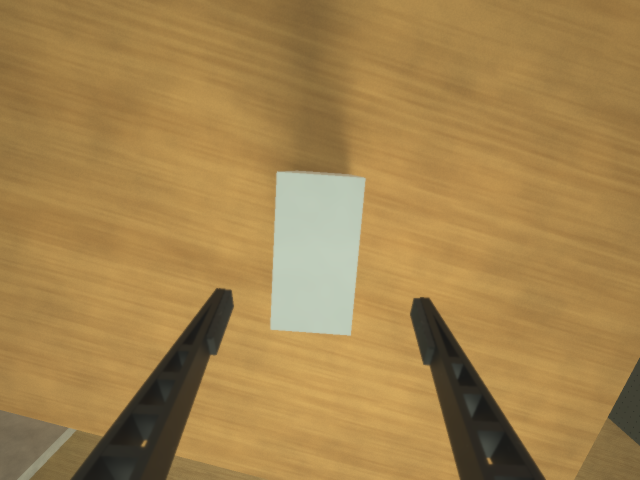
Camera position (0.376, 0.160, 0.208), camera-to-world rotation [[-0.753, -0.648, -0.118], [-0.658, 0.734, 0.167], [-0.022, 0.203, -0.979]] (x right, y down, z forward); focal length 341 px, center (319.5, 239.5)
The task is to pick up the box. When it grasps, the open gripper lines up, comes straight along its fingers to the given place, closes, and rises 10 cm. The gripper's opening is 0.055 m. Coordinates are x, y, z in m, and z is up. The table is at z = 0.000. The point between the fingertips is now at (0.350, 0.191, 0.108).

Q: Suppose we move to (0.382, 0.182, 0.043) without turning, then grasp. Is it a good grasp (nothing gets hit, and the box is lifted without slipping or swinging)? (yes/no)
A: no
